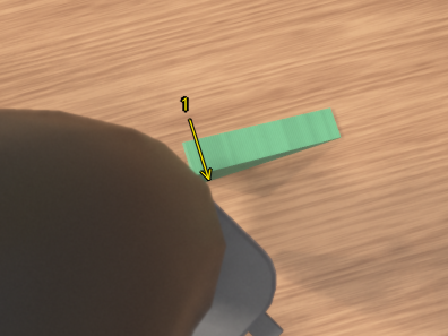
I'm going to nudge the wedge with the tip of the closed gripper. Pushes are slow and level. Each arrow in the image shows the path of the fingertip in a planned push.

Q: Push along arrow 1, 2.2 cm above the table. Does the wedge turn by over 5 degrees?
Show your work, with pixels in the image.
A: The push goes from [189, 119] to [208, 179].
In the image, it goes mostly down.
The center of mass is at [245, 148].
The push's line passes left of the center of mass.
Pushing down, left of the center of mass, turns it counterclockwise.
Answer: Yes
